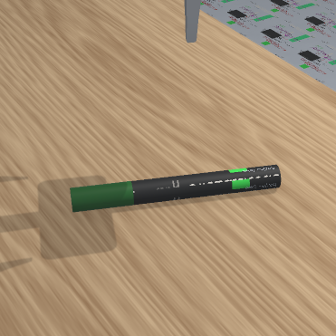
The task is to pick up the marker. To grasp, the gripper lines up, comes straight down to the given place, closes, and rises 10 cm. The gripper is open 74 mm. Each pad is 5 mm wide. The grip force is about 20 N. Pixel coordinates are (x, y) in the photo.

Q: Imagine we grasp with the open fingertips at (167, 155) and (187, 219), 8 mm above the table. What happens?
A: It's held firmly, and lifts cleanly.
